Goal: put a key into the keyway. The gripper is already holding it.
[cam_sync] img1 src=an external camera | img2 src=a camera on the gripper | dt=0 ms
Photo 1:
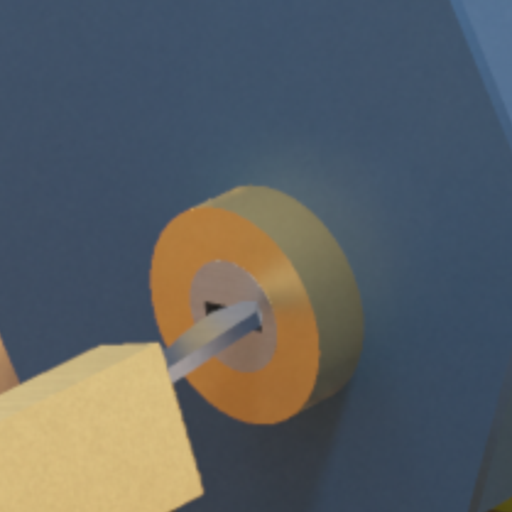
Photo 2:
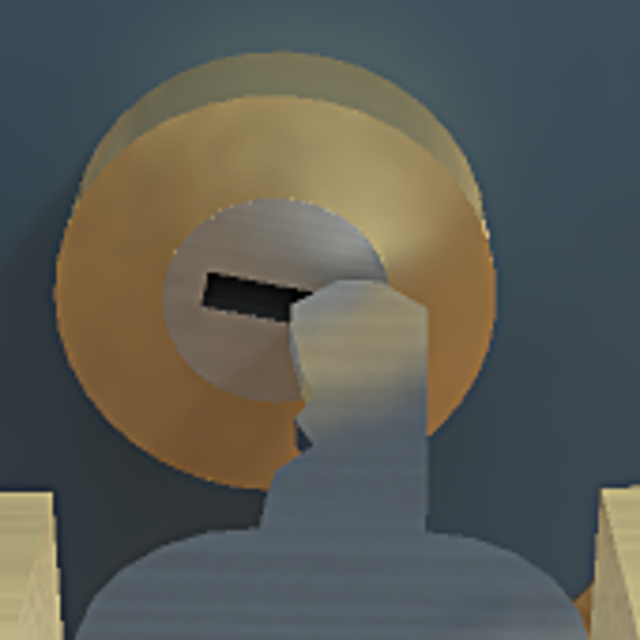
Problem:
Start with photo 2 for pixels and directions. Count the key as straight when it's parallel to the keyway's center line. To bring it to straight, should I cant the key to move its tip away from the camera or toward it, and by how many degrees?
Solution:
Tip away from the camera, 6°

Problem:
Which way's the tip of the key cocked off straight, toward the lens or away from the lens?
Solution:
Toward

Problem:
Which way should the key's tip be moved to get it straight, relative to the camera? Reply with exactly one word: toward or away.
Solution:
away

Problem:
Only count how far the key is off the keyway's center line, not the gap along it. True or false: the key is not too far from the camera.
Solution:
True

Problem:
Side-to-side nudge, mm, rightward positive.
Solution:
-5.2 mm

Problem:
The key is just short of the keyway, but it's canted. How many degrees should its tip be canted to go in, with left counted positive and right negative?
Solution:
+3°

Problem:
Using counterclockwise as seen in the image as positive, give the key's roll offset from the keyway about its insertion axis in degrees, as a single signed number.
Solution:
12
